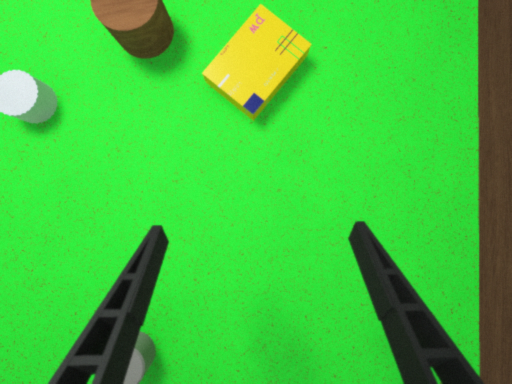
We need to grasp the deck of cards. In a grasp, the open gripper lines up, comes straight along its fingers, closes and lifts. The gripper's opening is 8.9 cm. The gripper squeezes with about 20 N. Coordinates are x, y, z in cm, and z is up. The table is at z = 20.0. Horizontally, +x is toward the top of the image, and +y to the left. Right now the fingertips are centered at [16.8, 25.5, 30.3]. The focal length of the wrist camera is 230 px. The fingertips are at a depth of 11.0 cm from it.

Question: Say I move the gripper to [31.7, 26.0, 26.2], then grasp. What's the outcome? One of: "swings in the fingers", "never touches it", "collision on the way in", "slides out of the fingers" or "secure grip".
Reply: never touches it
